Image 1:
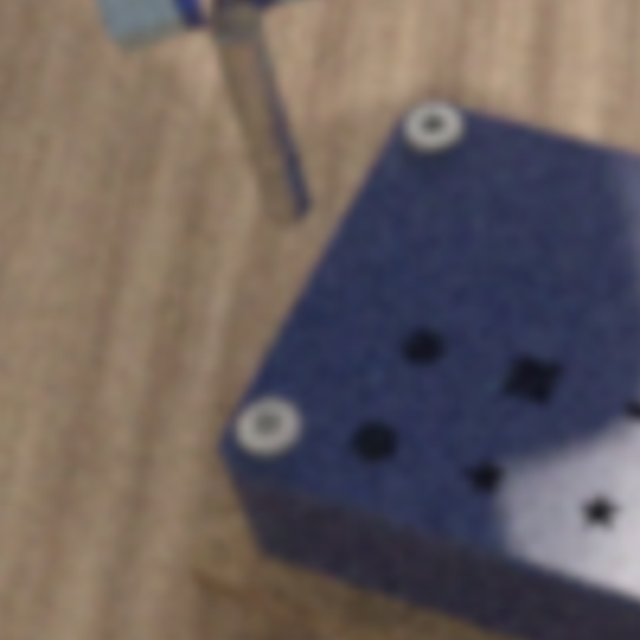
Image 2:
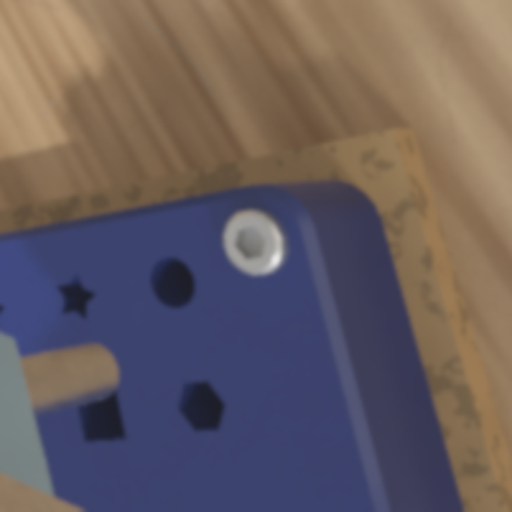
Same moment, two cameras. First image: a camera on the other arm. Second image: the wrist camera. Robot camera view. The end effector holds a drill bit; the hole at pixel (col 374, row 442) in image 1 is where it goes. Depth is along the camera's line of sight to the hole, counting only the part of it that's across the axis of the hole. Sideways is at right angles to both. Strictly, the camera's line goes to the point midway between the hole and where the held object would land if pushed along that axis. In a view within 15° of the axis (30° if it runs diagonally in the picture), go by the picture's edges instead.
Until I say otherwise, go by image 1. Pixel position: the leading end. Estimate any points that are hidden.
[289, 209]

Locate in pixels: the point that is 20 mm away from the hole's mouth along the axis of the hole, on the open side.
[342, 327]

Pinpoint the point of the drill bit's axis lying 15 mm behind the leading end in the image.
[258, 103]

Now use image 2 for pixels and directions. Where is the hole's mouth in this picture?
[172, 282]

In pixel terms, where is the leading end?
[97, 370]

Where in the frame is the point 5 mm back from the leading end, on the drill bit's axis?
[65, 377]

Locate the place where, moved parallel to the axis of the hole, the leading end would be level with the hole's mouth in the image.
[249, 335]

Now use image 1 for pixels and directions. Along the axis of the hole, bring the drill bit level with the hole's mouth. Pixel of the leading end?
[336, 375]

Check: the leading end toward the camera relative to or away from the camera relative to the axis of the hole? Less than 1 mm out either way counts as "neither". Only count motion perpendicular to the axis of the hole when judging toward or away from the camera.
Away

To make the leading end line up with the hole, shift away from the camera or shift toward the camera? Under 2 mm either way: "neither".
Toward

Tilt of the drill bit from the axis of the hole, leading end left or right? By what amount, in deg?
0 degrees

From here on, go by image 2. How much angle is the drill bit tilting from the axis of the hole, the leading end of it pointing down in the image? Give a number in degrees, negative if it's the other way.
0
